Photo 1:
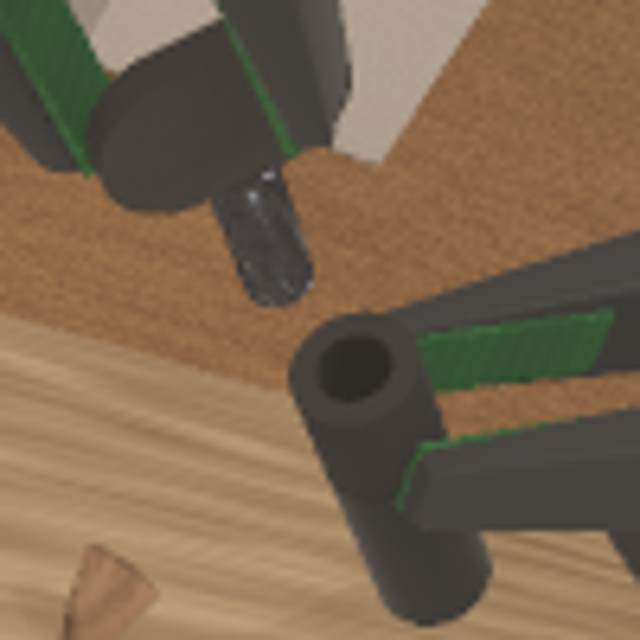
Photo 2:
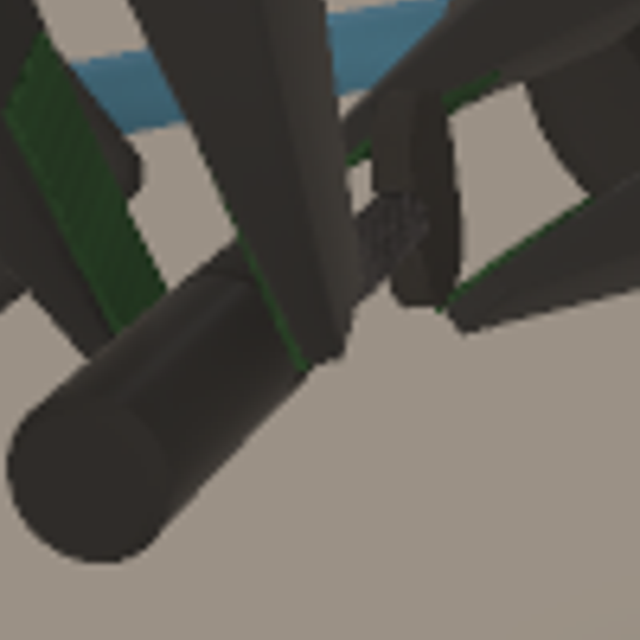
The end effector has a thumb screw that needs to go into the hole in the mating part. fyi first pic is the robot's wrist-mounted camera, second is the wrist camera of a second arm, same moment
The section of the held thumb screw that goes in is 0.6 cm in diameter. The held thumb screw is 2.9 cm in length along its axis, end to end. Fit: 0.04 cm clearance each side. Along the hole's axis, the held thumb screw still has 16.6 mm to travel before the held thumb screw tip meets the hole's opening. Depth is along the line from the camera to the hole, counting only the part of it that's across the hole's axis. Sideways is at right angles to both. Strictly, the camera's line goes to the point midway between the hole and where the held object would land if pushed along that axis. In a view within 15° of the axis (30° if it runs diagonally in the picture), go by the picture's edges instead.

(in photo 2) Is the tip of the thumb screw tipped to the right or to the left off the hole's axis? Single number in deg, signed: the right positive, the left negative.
0.7
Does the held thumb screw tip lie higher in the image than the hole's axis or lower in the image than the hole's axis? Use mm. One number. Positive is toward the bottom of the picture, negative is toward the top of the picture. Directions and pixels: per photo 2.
3.2
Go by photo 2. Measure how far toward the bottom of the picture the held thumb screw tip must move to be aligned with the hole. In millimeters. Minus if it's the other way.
-3.2
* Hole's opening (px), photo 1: (354, 368)
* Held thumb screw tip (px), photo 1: (280, 280)
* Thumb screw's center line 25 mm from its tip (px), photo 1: (208, 81)
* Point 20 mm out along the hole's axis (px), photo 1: (302, 230)
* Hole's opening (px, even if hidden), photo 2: (279, 298)
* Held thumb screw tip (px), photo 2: (344, 273)
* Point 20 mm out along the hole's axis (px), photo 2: (360, 224)
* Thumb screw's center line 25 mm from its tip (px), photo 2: (428, 188)
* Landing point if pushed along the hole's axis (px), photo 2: (276, 338)
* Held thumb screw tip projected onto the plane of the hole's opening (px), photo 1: (324, 391)
